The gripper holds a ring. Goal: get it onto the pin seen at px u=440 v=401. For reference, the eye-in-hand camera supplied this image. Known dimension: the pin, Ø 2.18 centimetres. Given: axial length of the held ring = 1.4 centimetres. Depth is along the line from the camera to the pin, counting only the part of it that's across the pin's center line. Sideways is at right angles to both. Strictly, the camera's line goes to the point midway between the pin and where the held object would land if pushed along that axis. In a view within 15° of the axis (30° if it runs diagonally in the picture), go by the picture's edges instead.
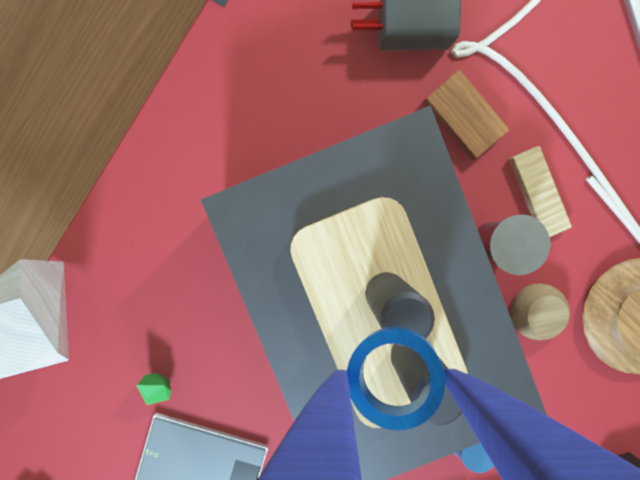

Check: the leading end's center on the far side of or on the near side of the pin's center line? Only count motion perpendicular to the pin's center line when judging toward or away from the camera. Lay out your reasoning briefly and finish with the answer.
Leading end at [395, 372], pin at [440, 401]
Gap along the axis ≈ 13.5 mm
Pushed straight on, it lands at [389, 359]
Its miss has a component of 61.3 px to the near side
Scale that way ≈ 2.46 px/mm
Offset = 61.3 / 2.46 = 24.9 mm
Answer: near side
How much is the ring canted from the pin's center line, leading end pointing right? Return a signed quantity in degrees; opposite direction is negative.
+5
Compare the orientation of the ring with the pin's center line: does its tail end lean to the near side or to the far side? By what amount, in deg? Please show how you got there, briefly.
Leading end at [395, 372]
10 mm back along its center line: [395, 377]
If it were straight, that would be at [401, 382]
The difference has a component of 7.3 px to the near side
At about 2.84 px/mm, that's 7.3 / 2.84 = 2.6 mm
Its tail end leans asin(2.6 / 10) = 15° that way, so its leading end points to the far side
Answer: near side, 15°
